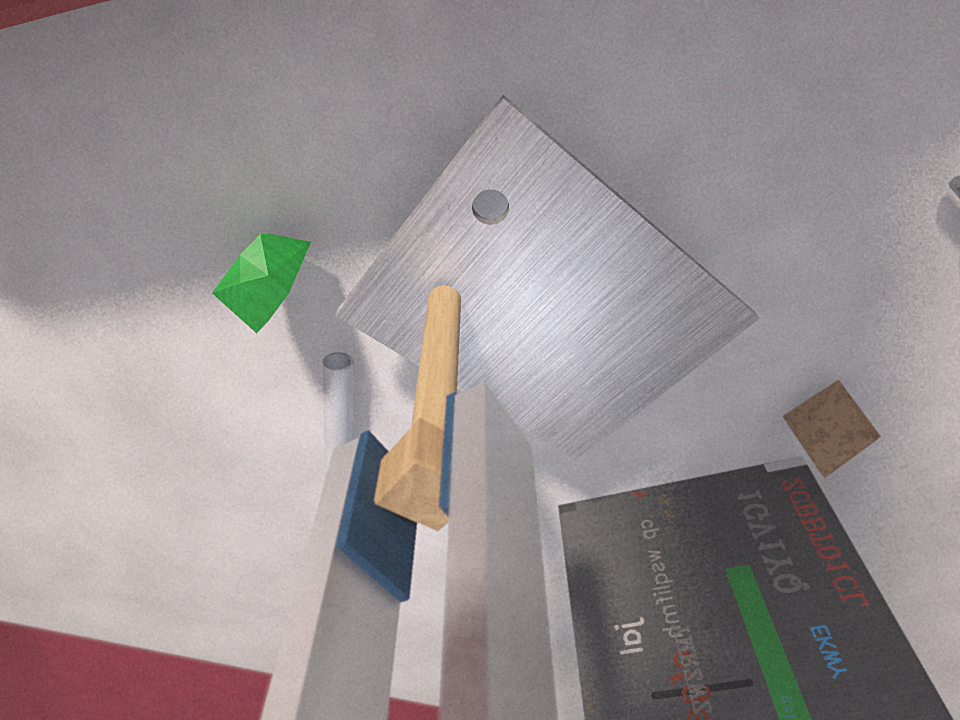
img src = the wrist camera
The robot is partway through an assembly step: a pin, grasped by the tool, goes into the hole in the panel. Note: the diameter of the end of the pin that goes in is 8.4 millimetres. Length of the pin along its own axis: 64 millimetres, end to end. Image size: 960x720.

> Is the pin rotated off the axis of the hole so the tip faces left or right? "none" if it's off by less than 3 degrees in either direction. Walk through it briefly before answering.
Tip at (444, 300)
50 mm back along its center line: (432, 440)
If it were straight, that would be at (431, 441)
The difference has a component of 0.6 px right
At about 5.38 px/mm, that's 0.6 / 5.38 = 0.1 mm
Its back end leans asin(0.1 / 50) = 0° that way
So: none

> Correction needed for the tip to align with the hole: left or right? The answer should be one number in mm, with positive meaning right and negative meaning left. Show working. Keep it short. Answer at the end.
Tip at (444, 300), hole at (490, 207)
Gap along the axis ≈ 1.8 mm
Pushed straight in, it lands at (445, 296)
Its miss has a component of 41.6 px left
Scale that way ≈ 4.13 px/mm
Offset = 41.6 / 4.13 = 10.1 mm
So: 10.1

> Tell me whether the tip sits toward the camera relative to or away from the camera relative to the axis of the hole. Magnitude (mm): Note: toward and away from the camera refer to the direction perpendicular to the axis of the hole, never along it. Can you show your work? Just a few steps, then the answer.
Tip at (444, 300), hole at (490, 207)
Gap along the axis ≈ 1.8 mm
Pushed straight in, it lands at (445, 296)
Its miss has a component of 90.8 px away from the camera
Scale that way ≈ 3.72 px/mm
Offset = 90.8 / 3.72 = 24.4 mm
So: 24.4 mm away
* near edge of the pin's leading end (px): (444, 285)
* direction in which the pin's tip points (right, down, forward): [0.00, -0.60, 0.80]
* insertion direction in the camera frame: [0.00, -0.61, 0.79]
